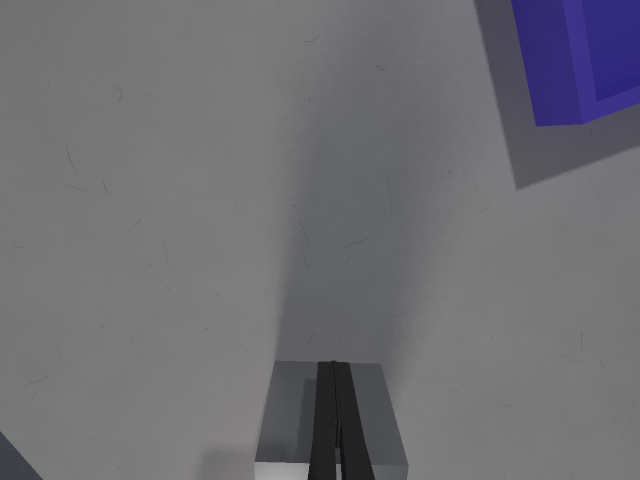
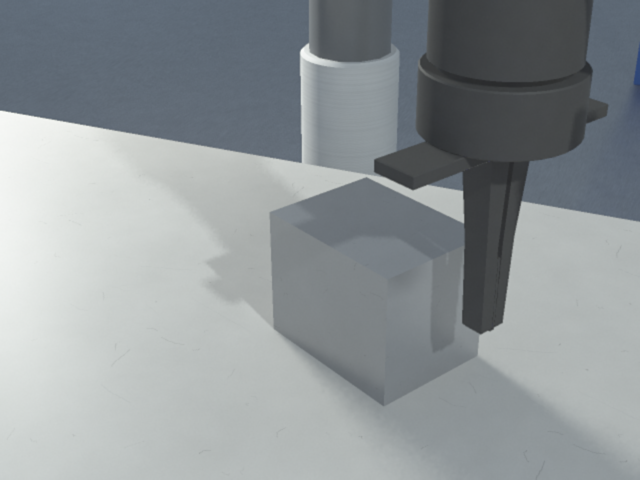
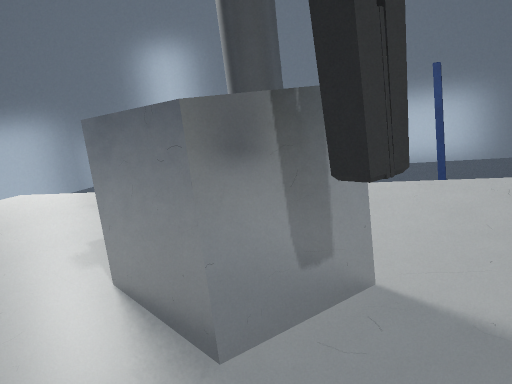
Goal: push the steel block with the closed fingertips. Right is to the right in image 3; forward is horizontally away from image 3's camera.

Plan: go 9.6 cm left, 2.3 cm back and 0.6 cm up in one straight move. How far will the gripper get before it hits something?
All the way
